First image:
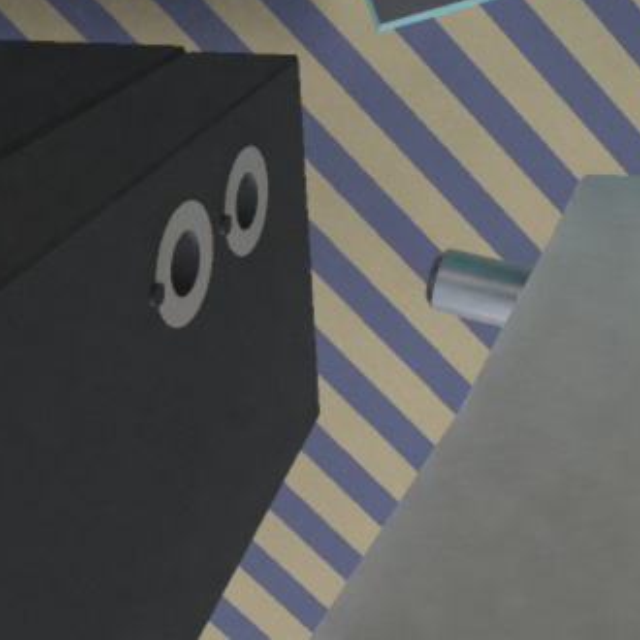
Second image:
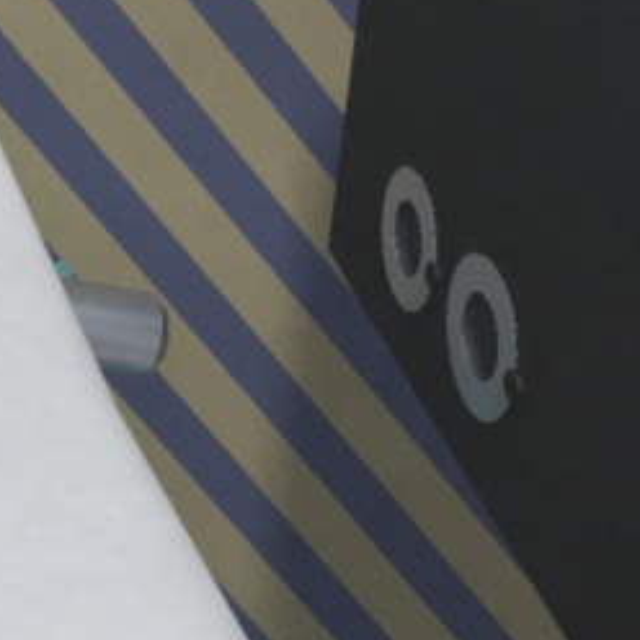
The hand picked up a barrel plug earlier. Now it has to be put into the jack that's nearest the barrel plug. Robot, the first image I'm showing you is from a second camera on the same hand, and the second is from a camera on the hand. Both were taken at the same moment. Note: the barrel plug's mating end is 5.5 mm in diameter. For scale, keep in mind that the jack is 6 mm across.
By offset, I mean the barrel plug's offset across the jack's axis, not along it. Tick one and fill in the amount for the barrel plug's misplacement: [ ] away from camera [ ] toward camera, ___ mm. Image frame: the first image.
Toward camera, 1.0 mm
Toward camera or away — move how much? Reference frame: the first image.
1.0 mm away from the camera.
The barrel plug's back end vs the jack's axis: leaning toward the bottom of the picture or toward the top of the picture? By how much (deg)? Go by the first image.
Down, 11°
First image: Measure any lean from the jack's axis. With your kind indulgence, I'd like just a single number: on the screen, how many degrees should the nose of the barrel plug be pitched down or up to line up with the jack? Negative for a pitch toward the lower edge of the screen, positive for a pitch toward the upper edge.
-11°
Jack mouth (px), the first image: (185, 263)
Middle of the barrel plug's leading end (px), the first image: (432, 276)
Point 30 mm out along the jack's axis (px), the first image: (523, 274)
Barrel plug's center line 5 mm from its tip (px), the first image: (487, 289)
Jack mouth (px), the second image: (480, 336)
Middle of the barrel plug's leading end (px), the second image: (159, 335)
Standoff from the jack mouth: 22.1 mm
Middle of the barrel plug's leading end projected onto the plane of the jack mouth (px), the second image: (486, 345)
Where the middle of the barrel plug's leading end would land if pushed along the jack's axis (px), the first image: (180, 268)
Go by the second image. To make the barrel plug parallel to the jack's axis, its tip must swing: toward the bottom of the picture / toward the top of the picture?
Up
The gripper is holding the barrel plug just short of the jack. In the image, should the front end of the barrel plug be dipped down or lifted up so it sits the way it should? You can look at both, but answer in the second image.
up
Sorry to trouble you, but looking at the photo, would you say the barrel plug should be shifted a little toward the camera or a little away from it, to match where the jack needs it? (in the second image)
away
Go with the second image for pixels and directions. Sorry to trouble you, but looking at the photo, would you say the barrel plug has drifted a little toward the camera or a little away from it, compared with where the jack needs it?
toward
